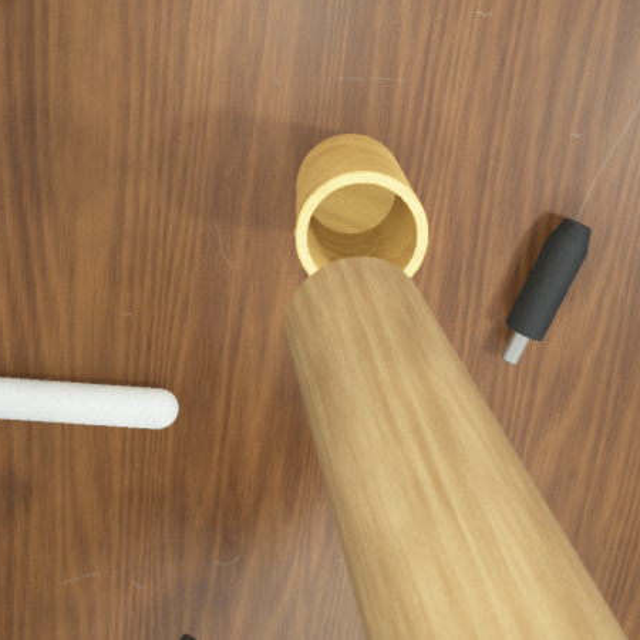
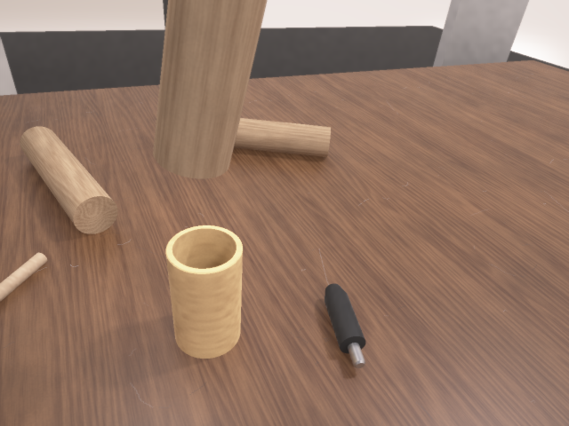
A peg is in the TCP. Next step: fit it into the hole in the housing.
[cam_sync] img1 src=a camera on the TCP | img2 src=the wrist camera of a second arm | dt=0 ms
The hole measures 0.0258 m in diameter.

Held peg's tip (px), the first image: (354, 320)
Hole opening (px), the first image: (362, 237)
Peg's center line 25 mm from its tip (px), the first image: (387, 398)
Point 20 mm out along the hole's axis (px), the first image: (369, 264)
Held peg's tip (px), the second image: (192, 157)
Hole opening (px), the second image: (204, 247)
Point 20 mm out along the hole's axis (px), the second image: (203, 206)
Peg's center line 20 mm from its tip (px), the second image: (201, 102)
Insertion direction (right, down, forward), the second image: [-0.08, 0.82, 0.57]
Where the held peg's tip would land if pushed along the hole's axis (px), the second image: (197, 254)
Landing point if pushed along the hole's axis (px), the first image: (343, 249)

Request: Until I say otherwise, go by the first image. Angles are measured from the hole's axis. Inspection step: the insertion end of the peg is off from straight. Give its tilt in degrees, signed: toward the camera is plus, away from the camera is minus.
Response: 9°

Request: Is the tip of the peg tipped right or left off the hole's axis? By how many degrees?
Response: 7° left

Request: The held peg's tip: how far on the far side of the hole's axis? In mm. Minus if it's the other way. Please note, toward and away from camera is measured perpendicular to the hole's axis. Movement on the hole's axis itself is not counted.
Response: 2.0

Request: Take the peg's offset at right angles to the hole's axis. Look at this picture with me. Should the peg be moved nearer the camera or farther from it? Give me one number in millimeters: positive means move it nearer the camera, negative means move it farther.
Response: +2.0 mm
